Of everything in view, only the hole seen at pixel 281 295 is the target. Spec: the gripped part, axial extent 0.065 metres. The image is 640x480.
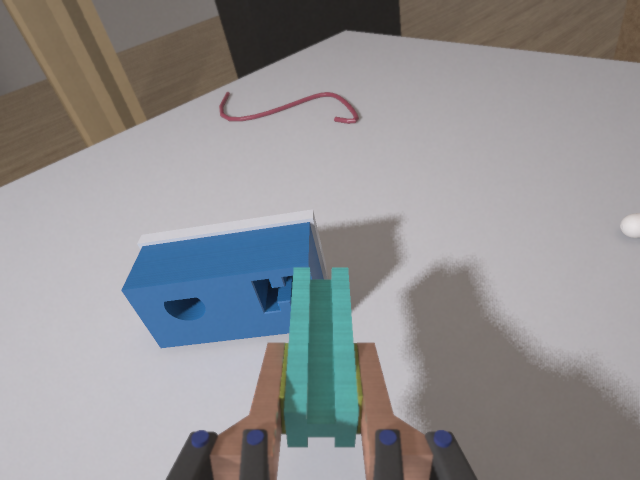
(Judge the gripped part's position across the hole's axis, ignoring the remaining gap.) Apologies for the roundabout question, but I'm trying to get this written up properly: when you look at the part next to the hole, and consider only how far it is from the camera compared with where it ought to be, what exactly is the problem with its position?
It's too close to the camera

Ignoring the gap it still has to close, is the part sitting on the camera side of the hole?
Yes

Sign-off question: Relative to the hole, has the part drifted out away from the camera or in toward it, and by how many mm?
In toward the camera, 34 mm

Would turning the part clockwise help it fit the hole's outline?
No.

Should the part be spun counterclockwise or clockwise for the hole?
Counterclockwise

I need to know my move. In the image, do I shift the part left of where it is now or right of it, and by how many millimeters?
Left of it, 19 mm

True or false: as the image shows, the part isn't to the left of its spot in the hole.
True
